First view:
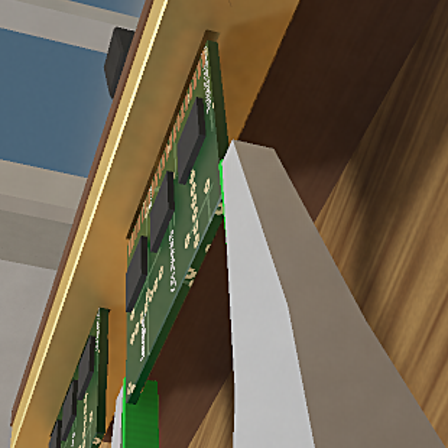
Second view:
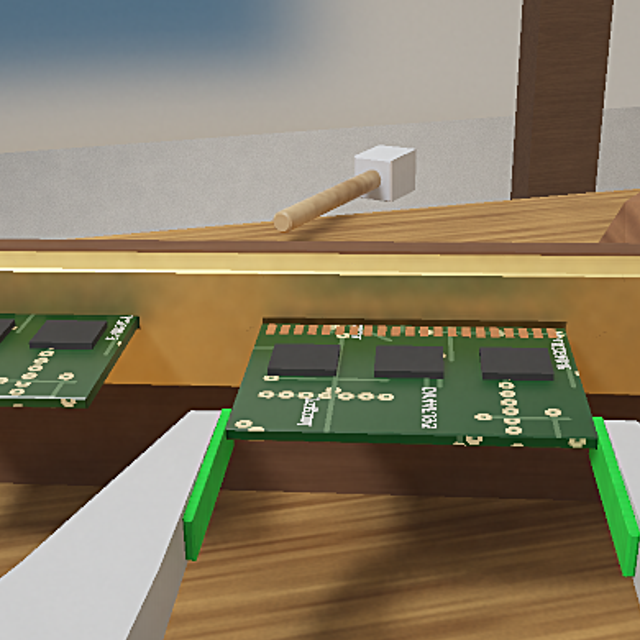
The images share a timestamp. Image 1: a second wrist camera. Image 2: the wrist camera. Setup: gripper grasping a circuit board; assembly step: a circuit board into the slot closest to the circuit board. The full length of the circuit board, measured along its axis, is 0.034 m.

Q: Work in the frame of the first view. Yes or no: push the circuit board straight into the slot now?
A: Yes. It's lined up and straight, so slide it straight in.
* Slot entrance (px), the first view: [168, 145]
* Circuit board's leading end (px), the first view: [168, 152]
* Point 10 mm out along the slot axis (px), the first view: [170, 185]
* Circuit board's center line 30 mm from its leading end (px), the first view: [173, 288]
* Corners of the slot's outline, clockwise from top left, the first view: [205, 29], [220, 32], [137, 241], [125, 238]
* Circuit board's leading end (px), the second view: [411, 330]
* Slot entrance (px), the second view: [412, 326]
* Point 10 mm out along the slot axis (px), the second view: [411, 353]
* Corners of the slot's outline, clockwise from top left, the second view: [262, 317], [566, 321], [565, 336], [263, 331]
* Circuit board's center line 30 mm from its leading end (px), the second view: [409, 423]
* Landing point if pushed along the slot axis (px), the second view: [411, 326]
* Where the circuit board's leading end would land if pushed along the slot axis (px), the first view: [167, 146]
